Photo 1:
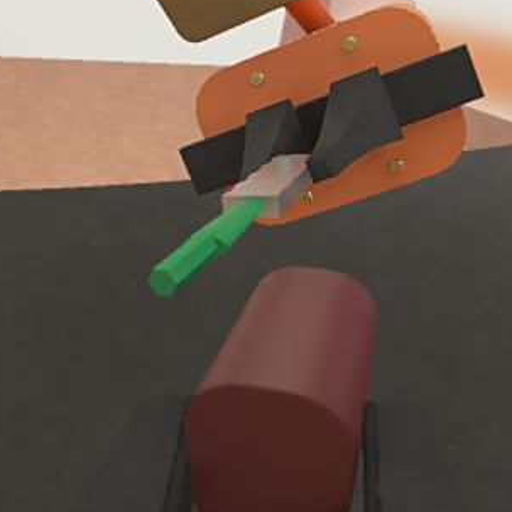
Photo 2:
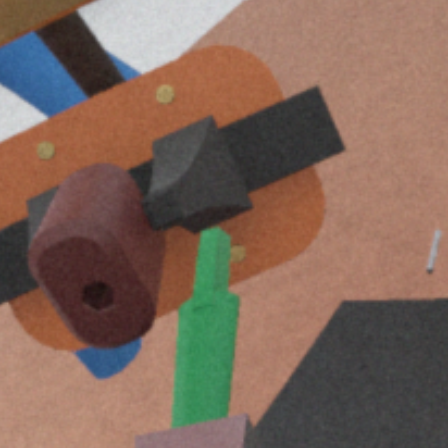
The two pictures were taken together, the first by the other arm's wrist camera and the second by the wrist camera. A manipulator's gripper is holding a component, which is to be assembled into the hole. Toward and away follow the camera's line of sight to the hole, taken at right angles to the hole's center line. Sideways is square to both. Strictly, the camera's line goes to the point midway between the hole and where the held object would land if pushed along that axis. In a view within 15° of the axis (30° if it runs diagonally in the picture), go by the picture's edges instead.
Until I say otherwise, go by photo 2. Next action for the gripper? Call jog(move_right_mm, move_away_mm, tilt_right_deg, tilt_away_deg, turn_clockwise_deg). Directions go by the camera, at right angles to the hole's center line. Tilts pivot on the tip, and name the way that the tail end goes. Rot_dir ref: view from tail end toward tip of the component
jog(-15.7, 16.3, 1, -5, -7)
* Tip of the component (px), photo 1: (162, 283)
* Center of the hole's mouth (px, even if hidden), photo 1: (307, 348)
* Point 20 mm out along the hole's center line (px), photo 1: (329, 280)
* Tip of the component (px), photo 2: (214, 240)
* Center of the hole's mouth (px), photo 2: (98, 297)
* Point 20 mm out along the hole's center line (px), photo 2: (78, 371)
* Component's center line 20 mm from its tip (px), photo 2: (207, 325)
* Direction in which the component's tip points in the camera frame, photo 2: [0.02, -0.51, 0.86]
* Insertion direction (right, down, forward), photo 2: [-0.01, -0.44, 0.90]
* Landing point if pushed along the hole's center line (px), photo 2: (215, 224)
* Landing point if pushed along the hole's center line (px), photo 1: (147, 300)
